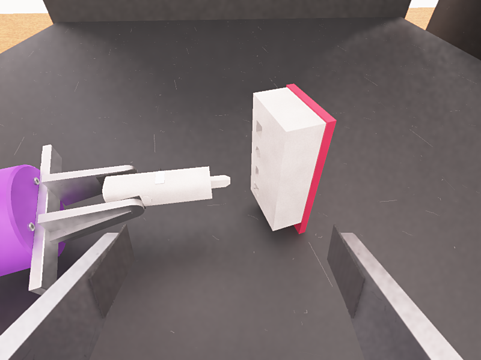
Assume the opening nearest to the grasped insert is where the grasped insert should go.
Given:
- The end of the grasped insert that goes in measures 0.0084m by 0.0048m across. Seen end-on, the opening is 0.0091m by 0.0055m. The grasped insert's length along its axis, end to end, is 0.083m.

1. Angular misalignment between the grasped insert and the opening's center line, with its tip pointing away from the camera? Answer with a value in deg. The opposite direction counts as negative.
-6
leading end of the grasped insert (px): (230, 180)
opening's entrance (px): (257, 171)
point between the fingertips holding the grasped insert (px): (140, 188)
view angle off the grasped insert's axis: 85°
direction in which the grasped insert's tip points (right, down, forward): [0.99, -0.11, 0.12]
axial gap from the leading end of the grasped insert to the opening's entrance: 21.1 mm
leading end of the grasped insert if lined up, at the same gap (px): (229, 178)
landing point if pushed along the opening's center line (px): (256, 173)
